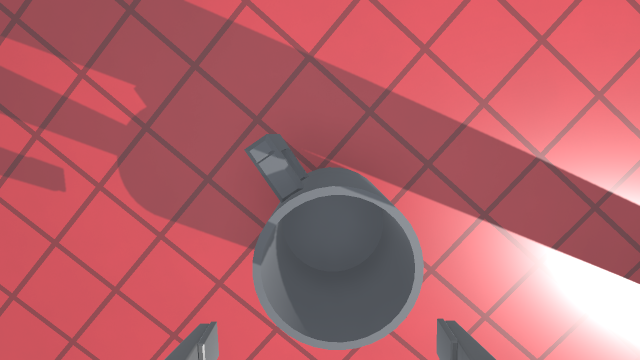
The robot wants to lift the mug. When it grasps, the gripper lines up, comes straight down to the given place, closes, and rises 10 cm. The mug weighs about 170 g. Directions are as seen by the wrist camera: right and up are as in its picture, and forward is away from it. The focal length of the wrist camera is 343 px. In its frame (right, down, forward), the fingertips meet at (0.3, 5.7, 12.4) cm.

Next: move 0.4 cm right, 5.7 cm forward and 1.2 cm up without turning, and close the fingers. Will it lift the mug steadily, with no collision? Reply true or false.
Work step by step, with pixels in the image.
Open fingertips: (257, 266) and (406, 264)
Their height above the table: 3.6 cm
Way in: clear.
The fingers overlap it by 4.2 cm from their tips.
Width at the pads: 6.5 cm
Once gripped, the pads press on it about 10° from head-on.
Weight: about 170 g
Center of mass: (327, 228), 2.0 cm horizontally from the middle of where it's gripped
The pads can hold that.
Answer: true

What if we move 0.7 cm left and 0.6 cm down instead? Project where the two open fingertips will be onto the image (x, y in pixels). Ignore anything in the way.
(198, 355) and (416, 352)
